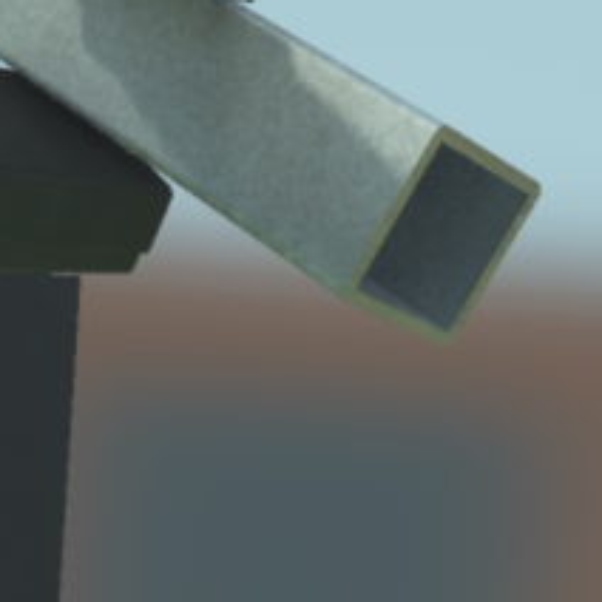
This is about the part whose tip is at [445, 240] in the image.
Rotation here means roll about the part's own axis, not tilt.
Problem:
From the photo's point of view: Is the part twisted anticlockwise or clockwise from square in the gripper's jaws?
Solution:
clockwise
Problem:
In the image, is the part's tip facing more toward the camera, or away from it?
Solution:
toward
